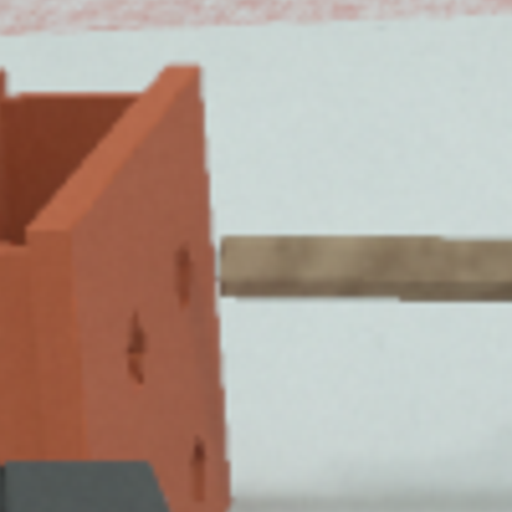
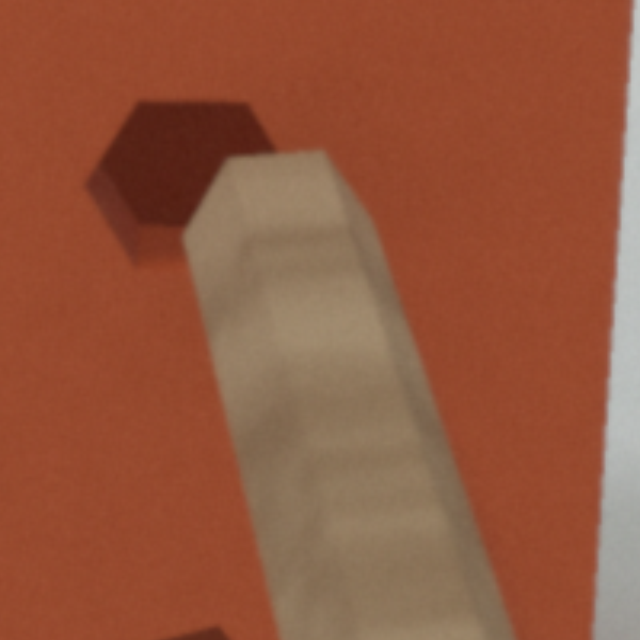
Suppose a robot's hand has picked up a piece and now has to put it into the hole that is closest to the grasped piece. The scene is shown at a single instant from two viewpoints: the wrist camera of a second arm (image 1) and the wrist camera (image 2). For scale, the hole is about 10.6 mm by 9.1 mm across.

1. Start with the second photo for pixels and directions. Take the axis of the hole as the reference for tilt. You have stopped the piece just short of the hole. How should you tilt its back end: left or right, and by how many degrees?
Left, 7°
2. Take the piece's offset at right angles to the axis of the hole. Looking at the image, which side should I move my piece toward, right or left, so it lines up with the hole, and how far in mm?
Left, 4.1 mm
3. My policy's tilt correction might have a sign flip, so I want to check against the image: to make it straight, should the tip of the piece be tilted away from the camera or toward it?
The tip should be tilted away from the camera.
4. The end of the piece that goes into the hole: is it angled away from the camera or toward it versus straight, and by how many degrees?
Toward the camera, 3°
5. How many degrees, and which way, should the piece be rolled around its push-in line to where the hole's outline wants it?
3° clockwise.
